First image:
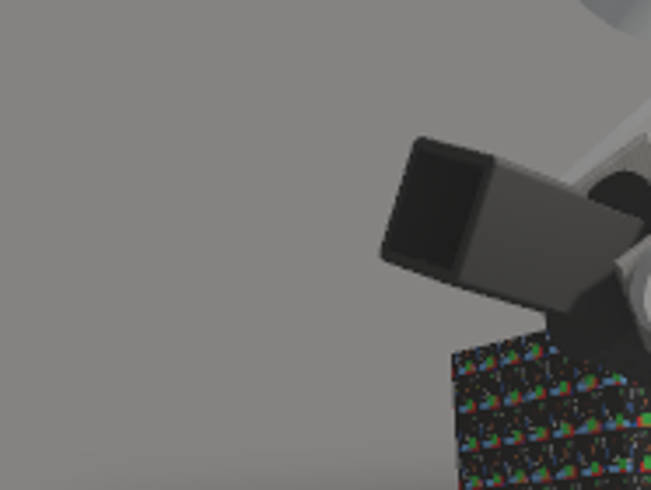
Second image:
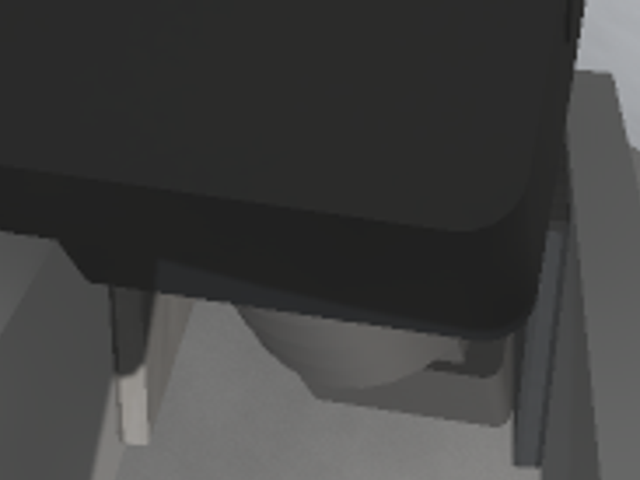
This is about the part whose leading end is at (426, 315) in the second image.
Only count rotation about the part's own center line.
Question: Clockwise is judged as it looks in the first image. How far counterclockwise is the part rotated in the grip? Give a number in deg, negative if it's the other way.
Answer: 6
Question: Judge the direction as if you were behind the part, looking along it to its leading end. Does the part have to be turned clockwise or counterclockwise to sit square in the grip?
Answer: Counterclockwise
